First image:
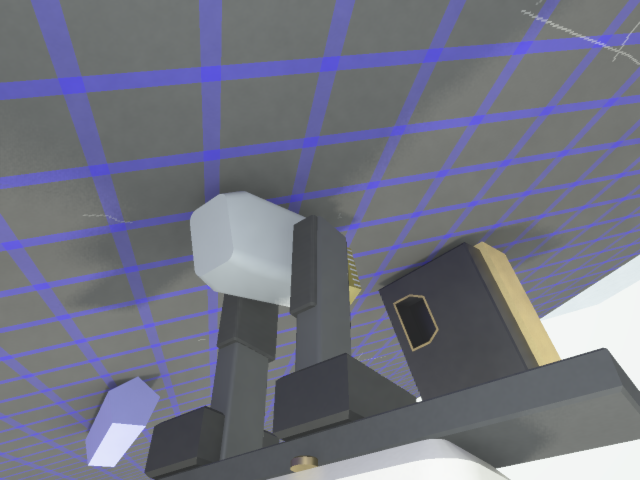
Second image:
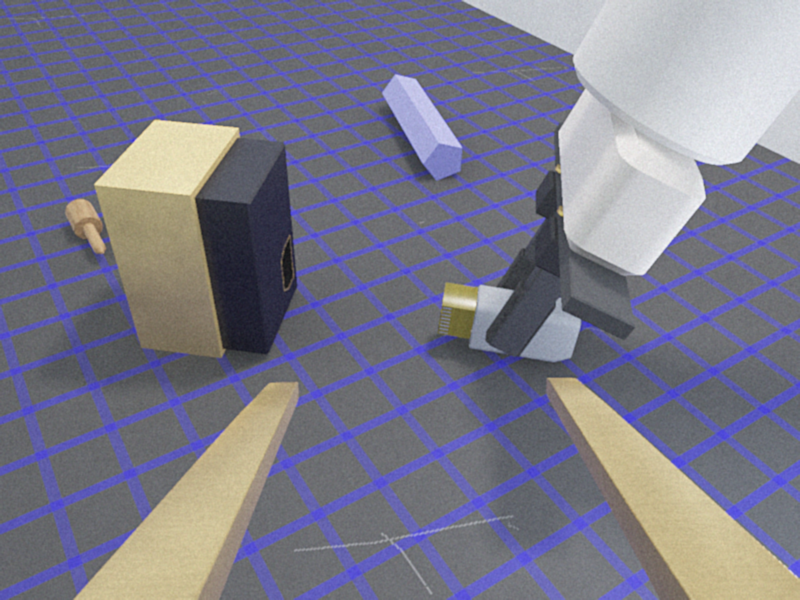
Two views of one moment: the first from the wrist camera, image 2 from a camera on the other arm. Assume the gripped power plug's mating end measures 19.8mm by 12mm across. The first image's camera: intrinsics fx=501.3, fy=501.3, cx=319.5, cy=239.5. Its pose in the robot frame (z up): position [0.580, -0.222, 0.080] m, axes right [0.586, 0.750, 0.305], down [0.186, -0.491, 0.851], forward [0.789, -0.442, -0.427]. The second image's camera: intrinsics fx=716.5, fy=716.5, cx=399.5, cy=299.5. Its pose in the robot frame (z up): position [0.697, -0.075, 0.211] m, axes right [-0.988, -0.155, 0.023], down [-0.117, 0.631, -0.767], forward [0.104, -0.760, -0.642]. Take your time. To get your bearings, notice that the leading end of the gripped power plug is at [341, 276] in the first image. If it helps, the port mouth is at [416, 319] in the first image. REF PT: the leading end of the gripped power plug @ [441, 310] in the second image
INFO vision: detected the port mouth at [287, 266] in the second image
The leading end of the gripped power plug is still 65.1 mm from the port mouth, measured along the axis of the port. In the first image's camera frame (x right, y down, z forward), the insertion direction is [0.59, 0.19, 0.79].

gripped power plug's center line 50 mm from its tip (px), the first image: [221, 237]
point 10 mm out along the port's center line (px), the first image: [405, 318]
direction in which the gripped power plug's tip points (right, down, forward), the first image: [0.60, 0.24, 0.76]
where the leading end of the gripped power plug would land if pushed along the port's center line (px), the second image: [282, 291]
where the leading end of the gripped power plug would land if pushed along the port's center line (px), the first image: [427, 296]
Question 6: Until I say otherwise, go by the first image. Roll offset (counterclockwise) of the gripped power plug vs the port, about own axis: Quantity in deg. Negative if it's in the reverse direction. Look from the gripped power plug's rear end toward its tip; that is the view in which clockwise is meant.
-5
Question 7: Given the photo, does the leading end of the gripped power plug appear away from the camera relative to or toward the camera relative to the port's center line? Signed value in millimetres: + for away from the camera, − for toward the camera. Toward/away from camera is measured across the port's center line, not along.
-3.2
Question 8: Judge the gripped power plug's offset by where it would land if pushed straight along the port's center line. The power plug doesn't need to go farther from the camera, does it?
Yes, it does.
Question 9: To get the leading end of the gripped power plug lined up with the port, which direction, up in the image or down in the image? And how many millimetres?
down, 10.4 mm
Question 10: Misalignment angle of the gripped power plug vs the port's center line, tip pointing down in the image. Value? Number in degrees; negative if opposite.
3
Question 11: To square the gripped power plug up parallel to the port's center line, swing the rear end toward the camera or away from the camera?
toward
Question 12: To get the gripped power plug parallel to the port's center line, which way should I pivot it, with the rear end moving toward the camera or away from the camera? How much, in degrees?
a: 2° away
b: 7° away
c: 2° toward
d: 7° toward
c
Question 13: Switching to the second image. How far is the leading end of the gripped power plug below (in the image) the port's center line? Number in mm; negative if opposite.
10.6
